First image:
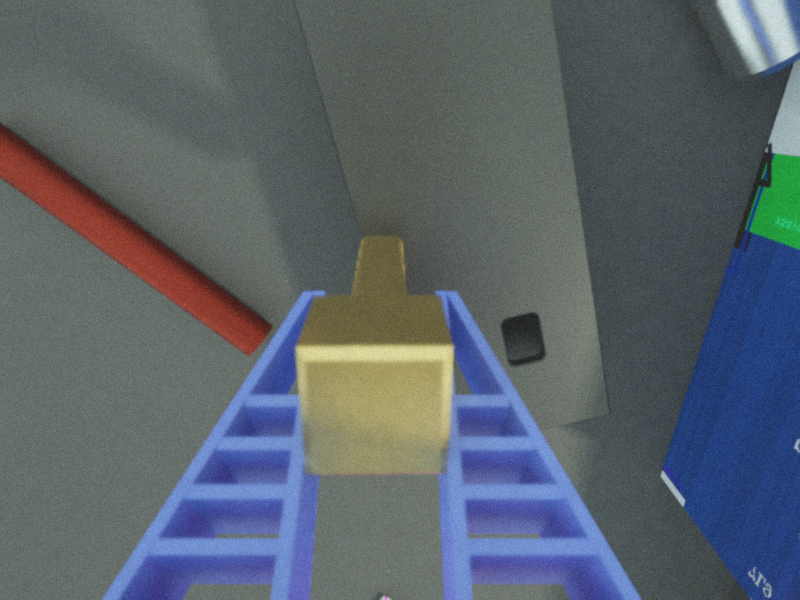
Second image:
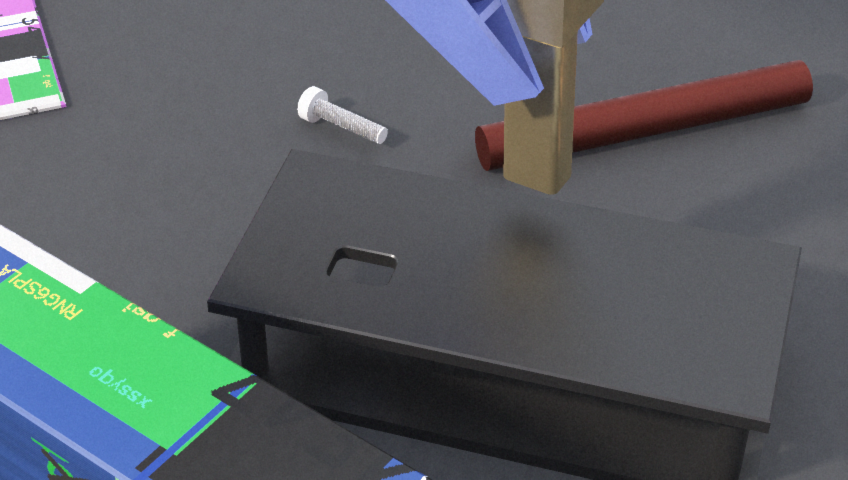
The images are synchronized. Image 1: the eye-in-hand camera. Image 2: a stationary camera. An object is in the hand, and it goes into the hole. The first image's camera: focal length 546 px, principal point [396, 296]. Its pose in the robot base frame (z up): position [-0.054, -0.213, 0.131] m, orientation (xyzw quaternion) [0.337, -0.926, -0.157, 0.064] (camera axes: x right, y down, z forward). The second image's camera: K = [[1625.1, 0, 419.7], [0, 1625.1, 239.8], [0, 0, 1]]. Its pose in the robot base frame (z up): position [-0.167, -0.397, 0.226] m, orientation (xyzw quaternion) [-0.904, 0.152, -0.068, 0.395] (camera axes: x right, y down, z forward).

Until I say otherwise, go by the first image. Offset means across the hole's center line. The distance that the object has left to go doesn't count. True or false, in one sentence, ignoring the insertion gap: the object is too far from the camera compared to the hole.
False, it is not too far from the camera.
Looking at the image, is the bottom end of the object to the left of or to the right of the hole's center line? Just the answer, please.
Left
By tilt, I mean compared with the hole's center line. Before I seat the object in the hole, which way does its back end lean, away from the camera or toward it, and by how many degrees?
Away from the camera, by 2 degrees.
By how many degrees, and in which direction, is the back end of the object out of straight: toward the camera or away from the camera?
2°, away from the camera
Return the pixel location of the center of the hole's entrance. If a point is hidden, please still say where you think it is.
[524, 340]
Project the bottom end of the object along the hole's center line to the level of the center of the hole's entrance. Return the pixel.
[382, 253]
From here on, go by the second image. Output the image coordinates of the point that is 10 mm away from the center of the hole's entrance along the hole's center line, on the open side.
[360, 224]
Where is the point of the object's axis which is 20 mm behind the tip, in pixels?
[539, 87]
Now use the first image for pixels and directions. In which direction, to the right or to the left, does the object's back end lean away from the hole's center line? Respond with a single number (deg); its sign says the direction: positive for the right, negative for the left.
-1
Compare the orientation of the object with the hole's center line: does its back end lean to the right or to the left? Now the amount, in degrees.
Left, 1°
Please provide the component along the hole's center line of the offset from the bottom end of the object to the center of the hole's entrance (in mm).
7.5 mm
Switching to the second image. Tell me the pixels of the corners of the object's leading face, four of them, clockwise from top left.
[520, 155], [574, 173], [554, 197], [500, 178]
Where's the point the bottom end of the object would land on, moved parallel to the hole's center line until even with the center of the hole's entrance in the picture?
[535, 206]
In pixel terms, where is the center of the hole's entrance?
[361, 265]
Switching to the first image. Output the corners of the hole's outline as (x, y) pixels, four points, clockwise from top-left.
[500, 320], [538, 311], [547, 359], [510, 367]
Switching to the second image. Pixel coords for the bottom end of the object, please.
[537, 176]
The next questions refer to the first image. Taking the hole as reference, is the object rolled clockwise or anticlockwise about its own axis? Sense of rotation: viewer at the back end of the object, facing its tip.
Clockwise
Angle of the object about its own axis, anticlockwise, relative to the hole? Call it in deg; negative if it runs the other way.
-14
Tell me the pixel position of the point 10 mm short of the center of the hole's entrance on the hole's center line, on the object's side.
[535, 361]
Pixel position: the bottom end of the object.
[381, 264]
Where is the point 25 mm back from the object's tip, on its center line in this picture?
[379, 317]
